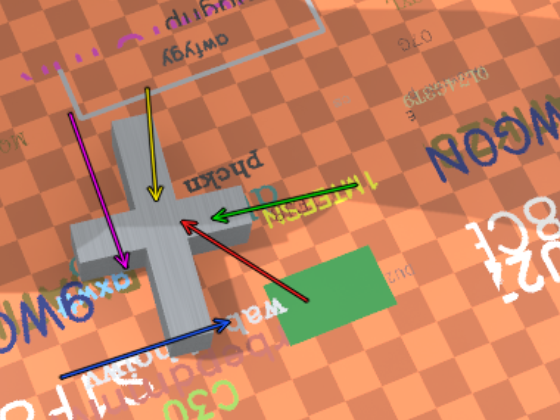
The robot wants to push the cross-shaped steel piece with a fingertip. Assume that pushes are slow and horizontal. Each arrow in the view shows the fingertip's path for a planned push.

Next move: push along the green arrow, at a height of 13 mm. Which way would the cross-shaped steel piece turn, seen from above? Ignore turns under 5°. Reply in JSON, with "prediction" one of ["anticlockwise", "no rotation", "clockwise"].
{"prediction": "no rotation"}
